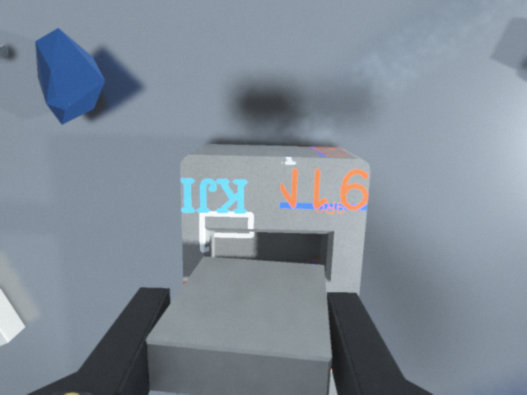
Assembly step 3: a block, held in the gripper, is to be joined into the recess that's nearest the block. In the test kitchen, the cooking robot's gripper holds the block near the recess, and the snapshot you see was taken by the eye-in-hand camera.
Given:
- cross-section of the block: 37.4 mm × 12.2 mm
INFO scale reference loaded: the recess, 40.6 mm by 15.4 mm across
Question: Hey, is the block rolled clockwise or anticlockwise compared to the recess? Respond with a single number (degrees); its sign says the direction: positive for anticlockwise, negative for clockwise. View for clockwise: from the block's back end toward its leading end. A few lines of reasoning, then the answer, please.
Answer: Across its leading end, its midline runs from [206, 273] to [320, 282]
Matched to the recess, that would run from [206, 273] to [320, 282]
So it's rolled about 0°
So: 0
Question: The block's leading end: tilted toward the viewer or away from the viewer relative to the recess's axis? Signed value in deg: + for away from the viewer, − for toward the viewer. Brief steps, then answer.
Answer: Leading end at [262, 278]
30 mm back along its center line: [247, 333]
If it were straight, that would be at [261, 333]
The difference has a component of 1.1 px away from the viewer
At about 3.76 px/mm, that's 1.1 / 3.76 = 0.3 mm
Its back end leans asin(0.3 / 30) = 1° that way, so its leading end points toward the viewer
So: -1
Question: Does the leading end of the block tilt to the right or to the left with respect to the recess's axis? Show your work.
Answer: Leading end at [262, 278]
30 mm back along its center line: [247, 333]
If it were straight, that would be at [261, 333]
The difference has a component of 14.8 px to the left
At about 4.22 px/mm, that's 14.8 / 4.22 = 3.5 mm
Its back end leans asin(3.5 / 30) = 7° that way, so its leading end points to the right
So: Right
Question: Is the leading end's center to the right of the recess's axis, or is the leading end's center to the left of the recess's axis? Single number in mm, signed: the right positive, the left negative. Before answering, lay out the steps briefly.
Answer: Leading end at [262, 278], recess at [268, 255]
Gap along the axis ≈ 11.3 mm
Pushed straight in, it lands at [262, 263]
Its miss has a component of 5.5 px to the left
Scale that way ≈ 2.93 px/mm
Offset = 5.5 / 2.93 = 1.9 mm
So: -1.9
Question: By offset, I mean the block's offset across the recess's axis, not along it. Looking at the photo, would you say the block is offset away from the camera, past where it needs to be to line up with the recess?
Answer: Yes
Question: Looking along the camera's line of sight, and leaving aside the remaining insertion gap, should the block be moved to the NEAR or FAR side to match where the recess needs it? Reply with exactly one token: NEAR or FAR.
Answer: NEAR
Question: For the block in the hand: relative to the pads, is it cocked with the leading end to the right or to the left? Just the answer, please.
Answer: Right
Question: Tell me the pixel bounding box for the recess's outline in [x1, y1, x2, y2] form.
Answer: [208, 232, 329, 277]
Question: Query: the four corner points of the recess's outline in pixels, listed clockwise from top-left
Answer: [208, 232], [329, 235], [326, 277], [208, 274]
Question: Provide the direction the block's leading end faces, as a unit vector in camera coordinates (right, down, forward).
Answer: [0.12, -0.24, 0.96]
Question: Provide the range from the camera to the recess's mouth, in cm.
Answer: 13.1 cm
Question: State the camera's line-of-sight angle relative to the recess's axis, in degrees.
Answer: 22 degrees
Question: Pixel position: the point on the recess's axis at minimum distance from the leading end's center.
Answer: [268, 269]
